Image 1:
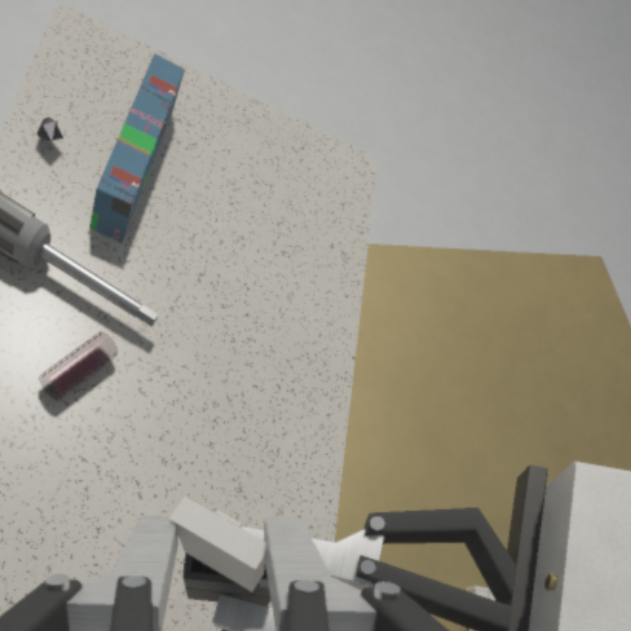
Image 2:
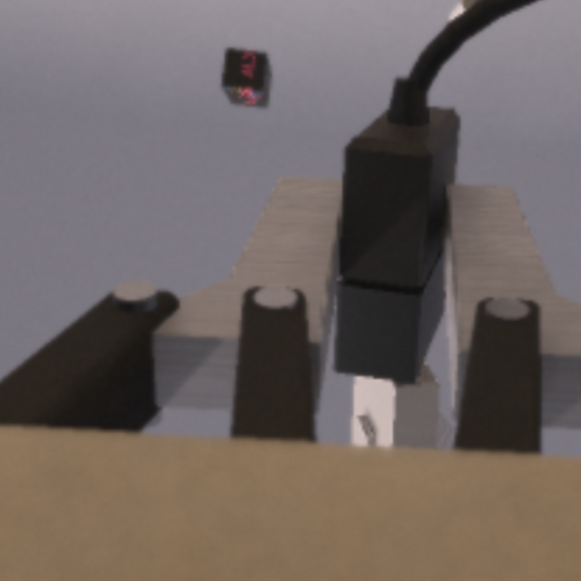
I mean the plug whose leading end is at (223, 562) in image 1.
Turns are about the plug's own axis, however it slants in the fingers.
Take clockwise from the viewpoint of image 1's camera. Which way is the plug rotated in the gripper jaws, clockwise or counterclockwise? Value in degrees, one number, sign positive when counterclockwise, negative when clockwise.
-31
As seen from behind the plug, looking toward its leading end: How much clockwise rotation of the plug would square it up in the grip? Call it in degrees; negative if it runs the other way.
-31
